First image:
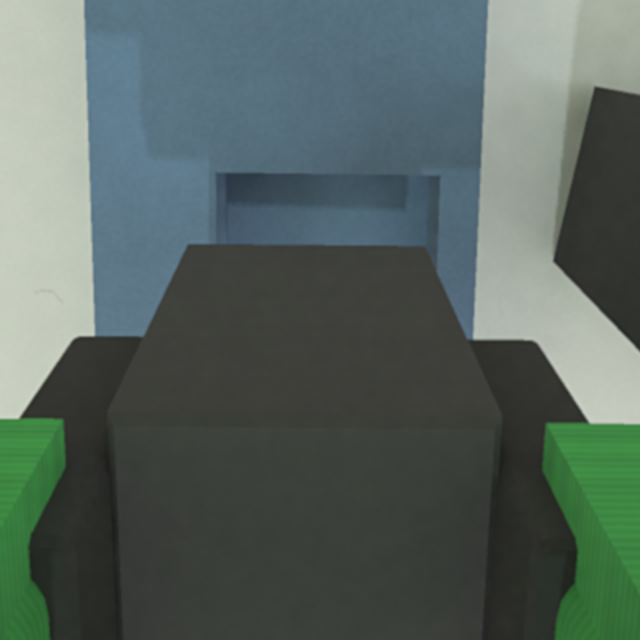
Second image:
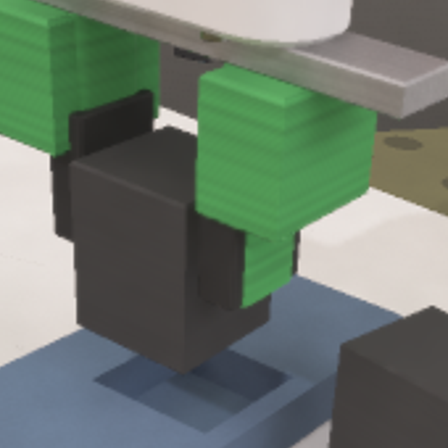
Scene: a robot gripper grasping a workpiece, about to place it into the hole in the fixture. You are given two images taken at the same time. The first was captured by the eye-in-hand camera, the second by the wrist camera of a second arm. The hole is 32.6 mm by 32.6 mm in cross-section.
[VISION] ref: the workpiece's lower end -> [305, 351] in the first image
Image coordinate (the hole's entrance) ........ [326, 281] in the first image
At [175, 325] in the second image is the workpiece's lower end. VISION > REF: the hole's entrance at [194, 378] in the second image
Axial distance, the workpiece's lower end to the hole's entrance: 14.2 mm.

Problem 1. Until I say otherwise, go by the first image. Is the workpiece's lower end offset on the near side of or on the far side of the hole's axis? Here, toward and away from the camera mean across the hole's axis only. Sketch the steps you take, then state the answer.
The first image: leading end at [305, 351], hole at [326, 281]
The second image: leading end at [175, 325], hole at [194, 378]
Let g be the gap along the axis, d the offset away from the first image's camera, and s the offset to the right in the first image
s ≈ -2.7 mm
In the first image it looks 8.8 mm out along the axis: 0.35 g + 0.94 d + 0.03 s = 8.8
In the second image it looks 11.4 mm out along the axis: 0.86 g - 0.4 d - 0.32 s = 11.4
Solving: g = 14.2 mm, d = 4.2 mm
Final answer: Far side
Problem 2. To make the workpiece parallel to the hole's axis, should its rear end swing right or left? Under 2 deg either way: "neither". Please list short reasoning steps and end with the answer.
Leading end at [305, 351]
30 mm back along its center line: [303, 520]
If it were straight, that would be at [297, 507]
The difference has a component of 6.7 px right
At about 11.37 px/mm, that's 6.7 / 11.37 = 0.6 mm
Its rear end leans asin(0.6 / 30) = 1° that way, so its leading end points left
Final answer: neither
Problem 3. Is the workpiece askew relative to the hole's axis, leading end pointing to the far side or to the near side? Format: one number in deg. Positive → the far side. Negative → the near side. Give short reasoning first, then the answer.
If it were straight, the workpiece would be seen about 26° from end-on
It's seen about 28° from end-on
Its rear end leans 28 - 26 = 2° to the far side, so its leading end points to the near side
Final answer: -2
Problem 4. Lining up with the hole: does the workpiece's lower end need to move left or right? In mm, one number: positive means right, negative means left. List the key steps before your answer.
Leading end at [305, 351], hole at [326, 281]
Gap along the axis ≈ 14.2 mm
Pushed straight in, it lands at [307, 308]
Its miss has a component of 17.9 px left
Scale that way ≈ 6.73 px/mm
Offset = 17.9 / 6.73 = 2.7 mm
Final answer: 2.7
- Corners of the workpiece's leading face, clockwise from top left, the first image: [194, 247], [418, 249], [410, 450], [198, 449]
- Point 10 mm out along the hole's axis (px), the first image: [326, 308]
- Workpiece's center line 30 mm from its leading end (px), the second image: [176, 197]
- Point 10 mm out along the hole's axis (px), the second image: [196, 339]
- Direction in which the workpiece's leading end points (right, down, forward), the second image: [-0.10, 0.80, 0.59]
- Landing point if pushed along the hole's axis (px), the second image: [173, 381]
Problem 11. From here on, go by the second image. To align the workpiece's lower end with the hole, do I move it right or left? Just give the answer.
Right
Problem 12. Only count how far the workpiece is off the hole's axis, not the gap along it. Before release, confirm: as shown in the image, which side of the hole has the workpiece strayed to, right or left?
Left
